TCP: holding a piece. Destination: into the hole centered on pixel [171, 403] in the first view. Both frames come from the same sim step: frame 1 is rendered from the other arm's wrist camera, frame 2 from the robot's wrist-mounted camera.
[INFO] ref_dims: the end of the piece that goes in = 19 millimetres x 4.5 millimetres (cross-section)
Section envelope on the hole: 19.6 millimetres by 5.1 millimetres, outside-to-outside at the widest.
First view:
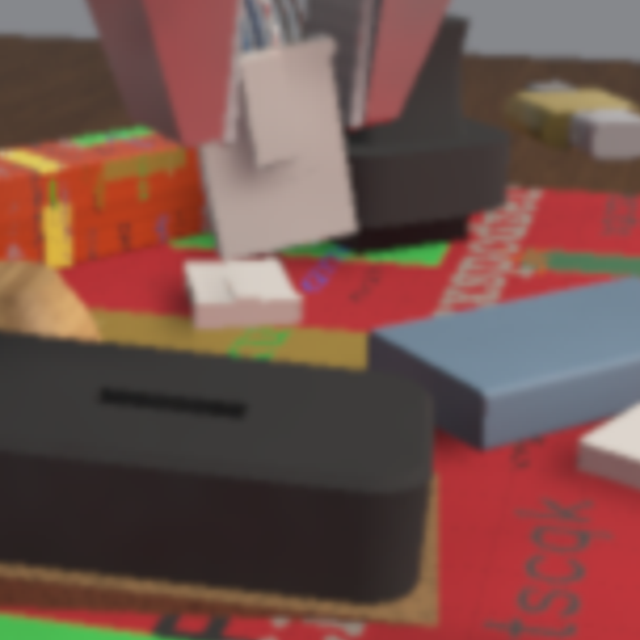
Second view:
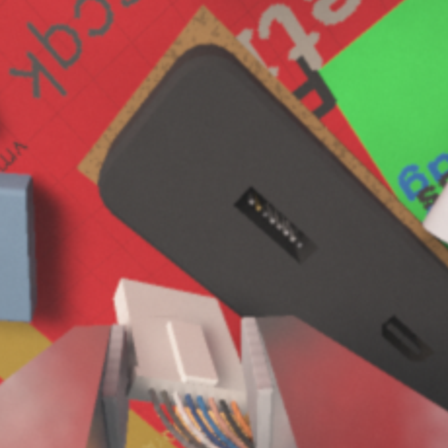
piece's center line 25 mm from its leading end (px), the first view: (256,65)
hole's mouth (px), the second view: (276,226)
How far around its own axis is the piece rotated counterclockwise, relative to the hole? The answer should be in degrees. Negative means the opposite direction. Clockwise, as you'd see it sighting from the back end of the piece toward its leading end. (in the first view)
20.6
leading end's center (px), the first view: (286,243)
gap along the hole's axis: 17 mm
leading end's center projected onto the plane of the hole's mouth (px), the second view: (168,259)
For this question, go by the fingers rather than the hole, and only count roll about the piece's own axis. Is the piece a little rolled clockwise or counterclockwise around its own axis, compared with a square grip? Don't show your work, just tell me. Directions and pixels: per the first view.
clockwise
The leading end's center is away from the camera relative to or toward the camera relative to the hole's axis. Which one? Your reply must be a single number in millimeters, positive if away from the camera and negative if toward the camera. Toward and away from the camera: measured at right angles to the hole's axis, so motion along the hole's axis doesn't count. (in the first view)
18
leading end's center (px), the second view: (165,297)
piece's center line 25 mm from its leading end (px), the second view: (191,388)
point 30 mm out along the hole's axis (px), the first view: (183,177)
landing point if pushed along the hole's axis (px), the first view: (277,357)
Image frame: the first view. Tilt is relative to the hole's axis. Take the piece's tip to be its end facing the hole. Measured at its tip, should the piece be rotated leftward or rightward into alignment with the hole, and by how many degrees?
Leftward, 13.7°
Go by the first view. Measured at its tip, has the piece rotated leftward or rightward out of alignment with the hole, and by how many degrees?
Rightward, 13.7°
